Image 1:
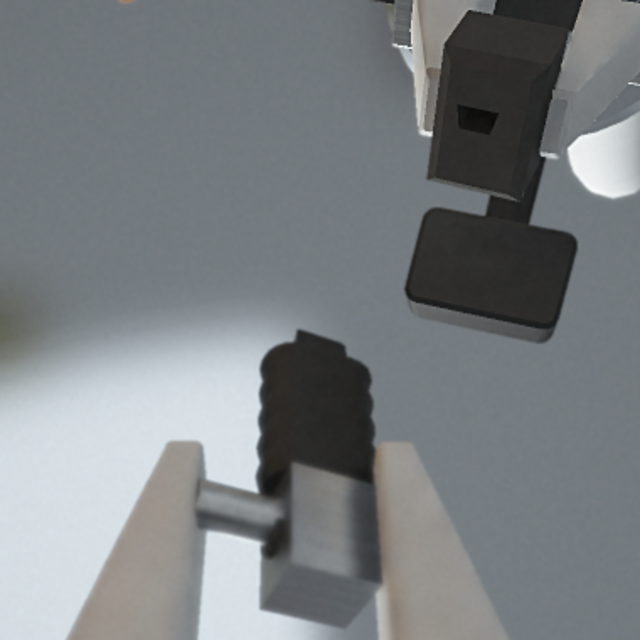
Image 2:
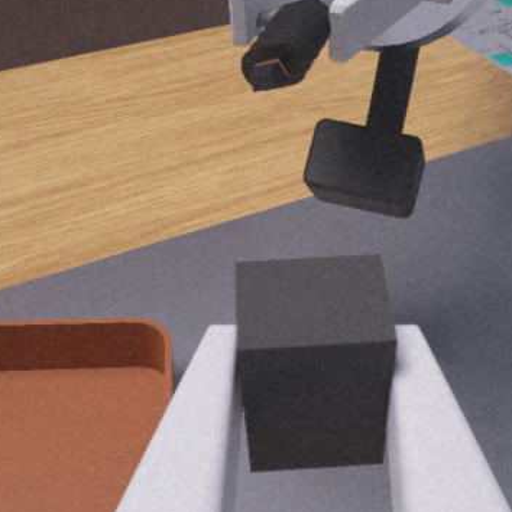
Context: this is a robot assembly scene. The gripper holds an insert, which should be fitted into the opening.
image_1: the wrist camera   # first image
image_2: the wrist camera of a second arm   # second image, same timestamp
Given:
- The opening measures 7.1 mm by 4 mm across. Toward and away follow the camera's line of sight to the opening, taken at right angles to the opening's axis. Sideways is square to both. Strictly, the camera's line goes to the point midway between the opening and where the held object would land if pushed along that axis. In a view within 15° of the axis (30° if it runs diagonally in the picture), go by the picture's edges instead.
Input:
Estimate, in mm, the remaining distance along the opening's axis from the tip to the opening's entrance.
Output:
64.6 mm
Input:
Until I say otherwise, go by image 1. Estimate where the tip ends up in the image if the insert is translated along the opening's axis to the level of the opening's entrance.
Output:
(463, 107)
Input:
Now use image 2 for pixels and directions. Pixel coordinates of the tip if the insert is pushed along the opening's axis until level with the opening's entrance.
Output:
(281, 335)
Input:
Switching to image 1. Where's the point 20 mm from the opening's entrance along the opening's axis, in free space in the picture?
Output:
(440, 180)
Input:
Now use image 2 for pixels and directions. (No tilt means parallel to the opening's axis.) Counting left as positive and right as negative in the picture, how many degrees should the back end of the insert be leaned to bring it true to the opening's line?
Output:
23°
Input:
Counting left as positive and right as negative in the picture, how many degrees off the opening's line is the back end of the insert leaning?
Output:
-23°
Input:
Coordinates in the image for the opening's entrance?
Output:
(299, 326)
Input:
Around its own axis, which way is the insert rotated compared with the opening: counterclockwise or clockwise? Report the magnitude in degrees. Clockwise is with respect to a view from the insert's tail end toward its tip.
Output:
Clockwise, 22°
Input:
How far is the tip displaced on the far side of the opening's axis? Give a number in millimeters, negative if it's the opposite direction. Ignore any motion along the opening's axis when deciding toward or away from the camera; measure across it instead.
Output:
1.6
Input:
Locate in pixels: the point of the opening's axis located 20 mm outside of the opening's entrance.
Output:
(290, 229)
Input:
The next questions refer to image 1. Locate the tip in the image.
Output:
(315, 344)
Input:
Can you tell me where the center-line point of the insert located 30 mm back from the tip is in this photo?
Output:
(318, 537)
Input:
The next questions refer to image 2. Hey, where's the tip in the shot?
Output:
(262, 82)
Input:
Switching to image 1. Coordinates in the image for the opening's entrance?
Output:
(476, 120)
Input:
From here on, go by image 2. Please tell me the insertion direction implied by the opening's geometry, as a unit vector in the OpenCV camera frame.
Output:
[0.08, 0.77, -0.64]
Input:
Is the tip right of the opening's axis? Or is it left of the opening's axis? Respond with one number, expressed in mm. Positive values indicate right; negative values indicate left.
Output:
-2.5
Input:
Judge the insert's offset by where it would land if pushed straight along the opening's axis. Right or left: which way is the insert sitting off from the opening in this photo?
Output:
left
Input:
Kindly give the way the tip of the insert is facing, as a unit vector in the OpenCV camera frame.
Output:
[-0.31, 0.73, -0.61]
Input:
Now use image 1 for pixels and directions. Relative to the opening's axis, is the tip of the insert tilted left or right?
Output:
Left
